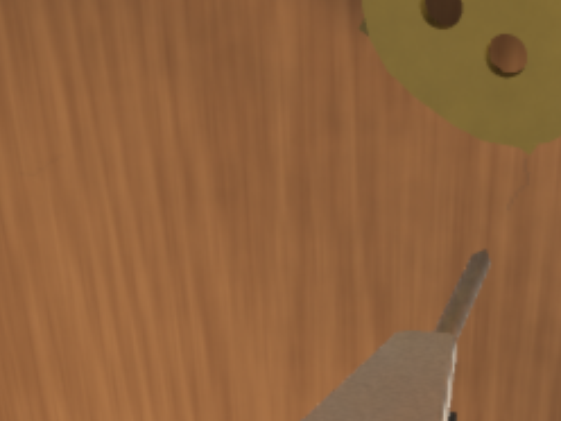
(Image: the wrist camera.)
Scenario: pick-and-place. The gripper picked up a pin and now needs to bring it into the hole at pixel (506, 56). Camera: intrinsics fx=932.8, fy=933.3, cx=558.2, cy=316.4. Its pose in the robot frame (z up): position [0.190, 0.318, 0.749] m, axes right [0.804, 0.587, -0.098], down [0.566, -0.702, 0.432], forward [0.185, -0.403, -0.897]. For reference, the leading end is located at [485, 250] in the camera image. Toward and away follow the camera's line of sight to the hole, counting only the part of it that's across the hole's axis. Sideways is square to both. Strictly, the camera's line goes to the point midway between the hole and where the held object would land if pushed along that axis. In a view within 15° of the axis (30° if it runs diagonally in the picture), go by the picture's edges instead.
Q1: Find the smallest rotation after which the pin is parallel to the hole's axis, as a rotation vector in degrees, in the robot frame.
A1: [0, 0, 0]
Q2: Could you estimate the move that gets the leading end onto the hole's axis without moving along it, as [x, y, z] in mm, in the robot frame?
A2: [-12.6, 20.8, 0.0]
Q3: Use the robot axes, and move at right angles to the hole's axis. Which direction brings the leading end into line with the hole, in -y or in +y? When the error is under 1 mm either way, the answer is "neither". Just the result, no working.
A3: +y
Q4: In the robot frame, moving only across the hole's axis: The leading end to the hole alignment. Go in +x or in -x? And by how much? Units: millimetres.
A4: -x, 12.6 mm
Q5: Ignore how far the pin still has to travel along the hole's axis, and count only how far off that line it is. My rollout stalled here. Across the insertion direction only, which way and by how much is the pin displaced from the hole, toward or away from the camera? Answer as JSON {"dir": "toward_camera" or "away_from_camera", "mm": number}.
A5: {"dir": "away_from_camera", "mm": 21.9}
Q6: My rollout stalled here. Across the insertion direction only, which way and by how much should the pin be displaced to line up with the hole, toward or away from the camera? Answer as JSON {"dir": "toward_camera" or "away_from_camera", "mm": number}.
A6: {"dir": "toward_camera", "mm": 21.9}
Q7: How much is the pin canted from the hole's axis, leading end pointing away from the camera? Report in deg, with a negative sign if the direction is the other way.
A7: 0
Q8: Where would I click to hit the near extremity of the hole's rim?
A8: [516, 37]
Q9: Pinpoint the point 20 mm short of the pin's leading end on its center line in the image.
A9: [455, 314]
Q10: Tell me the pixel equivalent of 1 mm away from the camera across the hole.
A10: 7.5
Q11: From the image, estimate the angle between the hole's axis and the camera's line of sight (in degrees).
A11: 13 degrees
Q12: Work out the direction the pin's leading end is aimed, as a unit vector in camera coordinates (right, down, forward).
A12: [0.10, -0.43, 0.90]
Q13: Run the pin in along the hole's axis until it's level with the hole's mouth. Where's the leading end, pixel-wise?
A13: [495, 228]
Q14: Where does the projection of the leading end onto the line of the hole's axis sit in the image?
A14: [495, 68]
